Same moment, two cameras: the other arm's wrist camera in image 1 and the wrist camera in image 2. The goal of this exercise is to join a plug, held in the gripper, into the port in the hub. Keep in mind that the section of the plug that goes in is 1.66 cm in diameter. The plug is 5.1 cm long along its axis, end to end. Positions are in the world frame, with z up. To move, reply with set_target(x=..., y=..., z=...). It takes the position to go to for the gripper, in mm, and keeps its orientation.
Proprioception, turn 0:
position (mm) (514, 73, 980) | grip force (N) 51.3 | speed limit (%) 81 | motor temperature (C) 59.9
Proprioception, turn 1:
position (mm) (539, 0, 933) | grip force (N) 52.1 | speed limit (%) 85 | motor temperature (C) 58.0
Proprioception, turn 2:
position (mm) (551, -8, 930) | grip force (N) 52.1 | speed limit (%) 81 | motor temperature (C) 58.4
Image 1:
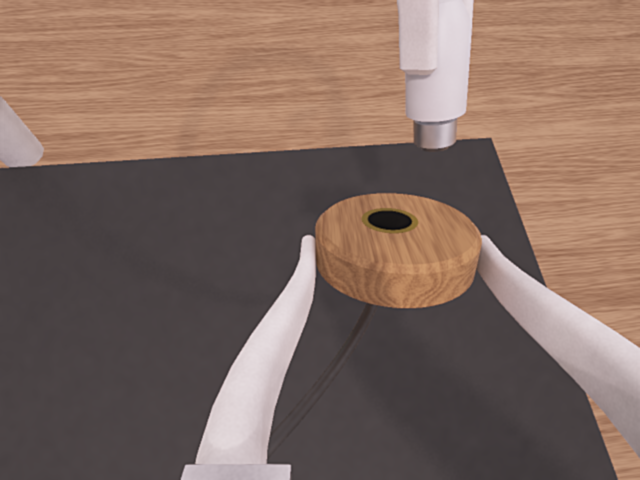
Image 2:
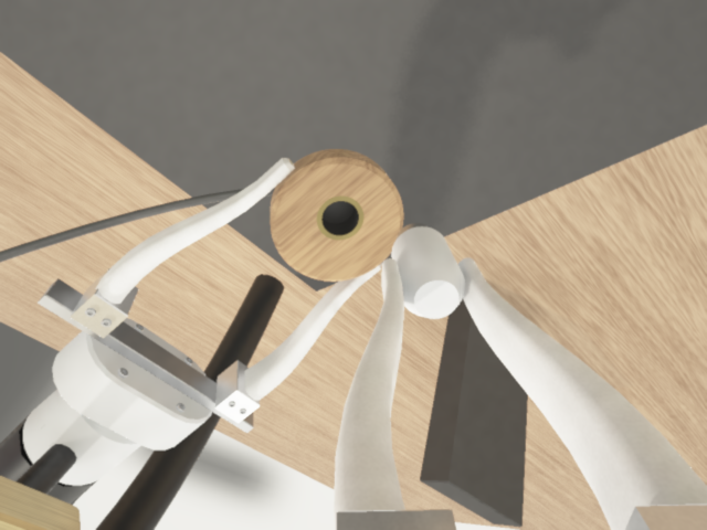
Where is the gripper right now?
(551, -8, 930)
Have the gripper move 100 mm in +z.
set_target(x=551, y=-8, z=1030)
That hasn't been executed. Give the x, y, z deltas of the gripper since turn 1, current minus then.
(12, -8, -3)
